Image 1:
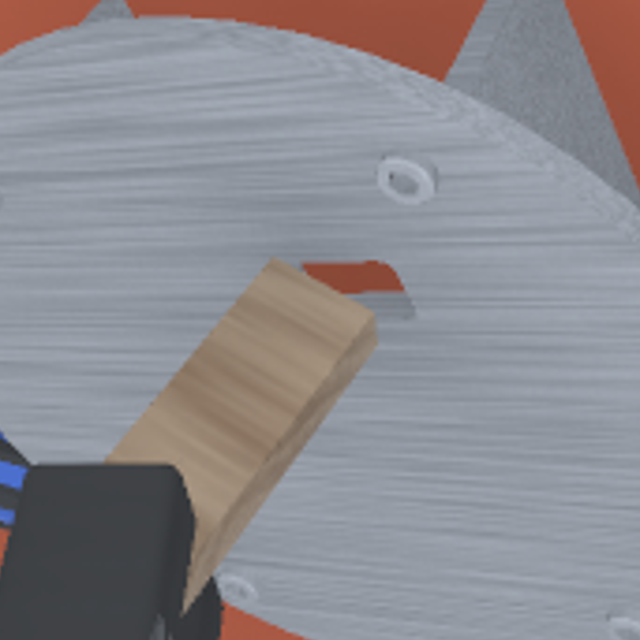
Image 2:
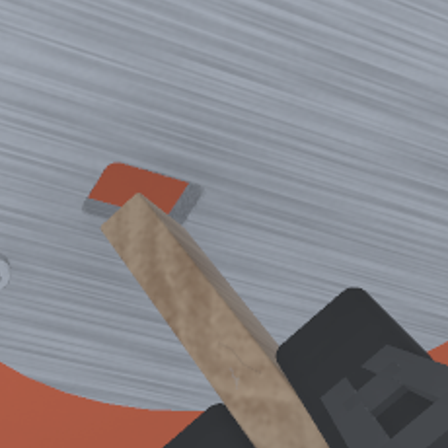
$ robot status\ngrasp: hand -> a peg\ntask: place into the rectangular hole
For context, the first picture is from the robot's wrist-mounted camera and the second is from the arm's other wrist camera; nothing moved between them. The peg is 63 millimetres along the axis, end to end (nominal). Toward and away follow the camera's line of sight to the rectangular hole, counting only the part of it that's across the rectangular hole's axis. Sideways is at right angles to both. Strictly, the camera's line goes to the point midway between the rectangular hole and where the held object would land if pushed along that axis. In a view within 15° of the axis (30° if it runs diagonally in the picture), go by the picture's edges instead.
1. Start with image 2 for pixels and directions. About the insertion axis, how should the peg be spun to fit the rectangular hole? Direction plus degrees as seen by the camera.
CCW 24°

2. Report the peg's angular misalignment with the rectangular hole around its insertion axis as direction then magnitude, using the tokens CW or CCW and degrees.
CW 24

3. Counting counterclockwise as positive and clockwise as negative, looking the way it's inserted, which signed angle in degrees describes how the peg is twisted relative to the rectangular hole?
-24°

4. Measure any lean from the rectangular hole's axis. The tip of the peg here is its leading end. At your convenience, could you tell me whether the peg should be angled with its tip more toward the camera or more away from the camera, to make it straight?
Away

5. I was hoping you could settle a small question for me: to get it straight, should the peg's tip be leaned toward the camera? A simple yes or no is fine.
No

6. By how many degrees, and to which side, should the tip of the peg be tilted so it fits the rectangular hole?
10° to the right

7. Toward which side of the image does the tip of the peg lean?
Left

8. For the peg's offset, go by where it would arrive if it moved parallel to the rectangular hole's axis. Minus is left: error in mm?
-1.4 mm

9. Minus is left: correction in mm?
1.4 mm

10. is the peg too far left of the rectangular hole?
yes

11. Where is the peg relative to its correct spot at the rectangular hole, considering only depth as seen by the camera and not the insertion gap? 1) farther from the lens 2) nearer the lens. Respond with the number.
1

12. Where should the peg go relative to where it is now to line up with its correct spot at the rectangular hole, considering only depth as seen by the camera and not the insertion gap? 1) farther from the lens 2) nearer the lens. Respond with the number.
2

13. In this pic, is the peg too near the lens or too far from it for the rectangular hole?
Too far
